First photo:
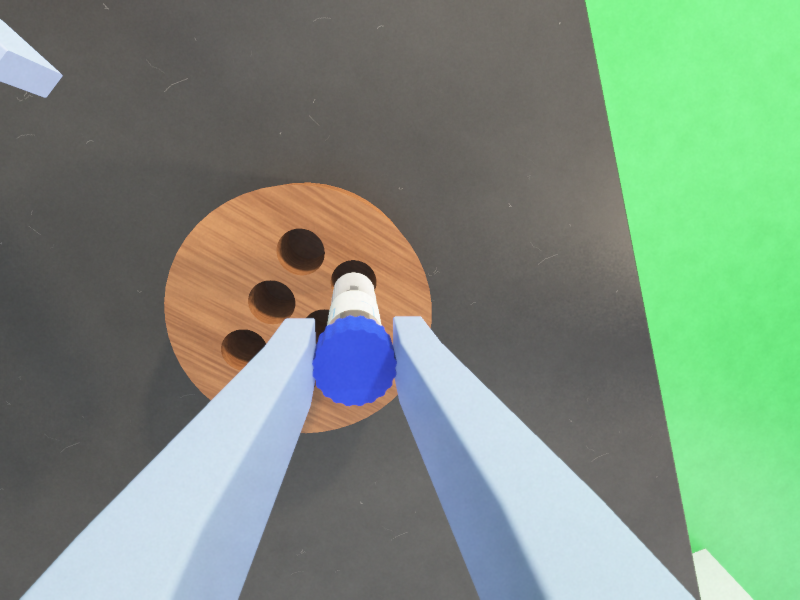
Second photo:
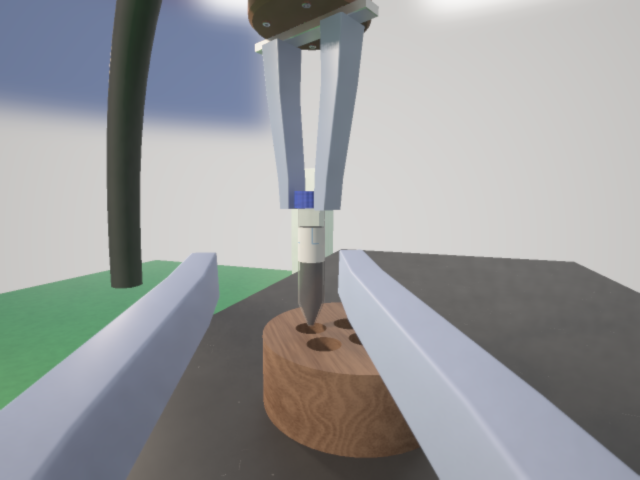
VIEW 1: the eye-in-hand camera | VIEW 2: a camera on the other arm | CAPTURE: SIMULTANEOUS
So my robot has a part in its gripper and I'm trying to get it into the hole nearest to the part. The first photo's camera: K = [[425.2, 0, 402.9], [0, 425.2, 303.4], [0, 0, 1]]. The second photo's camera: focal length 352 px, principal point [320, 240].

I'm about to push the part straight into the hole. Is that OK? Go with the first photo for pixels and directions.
Yes. It's lined up and straight, so slide it straight in.
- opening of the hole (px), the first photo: [353, 282]
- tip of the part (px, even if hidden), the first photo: [353, 283]
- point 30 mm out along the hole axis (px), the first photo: [353, 299]
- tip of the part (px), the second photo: [311, 325]
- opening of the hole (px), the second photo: [311, 328]
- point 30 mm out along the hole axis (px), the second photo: [311, 286]
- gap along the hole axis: 2 mm
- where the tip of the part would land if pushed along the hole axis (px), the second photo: [311, 328]
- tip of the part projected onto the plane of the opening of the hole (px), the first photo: [353, 282]
